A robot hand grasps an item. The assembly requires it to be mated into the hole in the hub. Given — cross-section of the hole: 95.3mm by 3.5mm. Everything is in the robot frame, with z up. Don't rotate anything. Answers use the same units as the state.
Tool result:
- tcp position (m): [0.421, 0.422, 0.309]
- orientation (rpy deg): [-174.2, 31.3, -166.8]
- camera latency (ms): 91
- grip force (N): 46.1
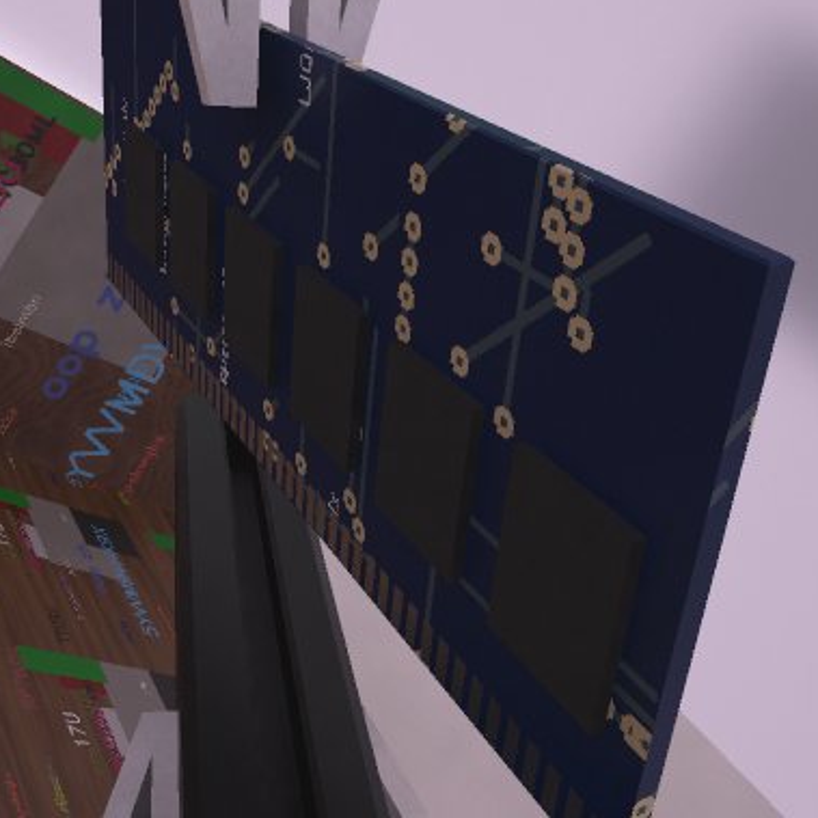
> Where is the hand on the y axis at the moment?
0.422 m
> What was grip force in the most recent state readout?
46.1 N
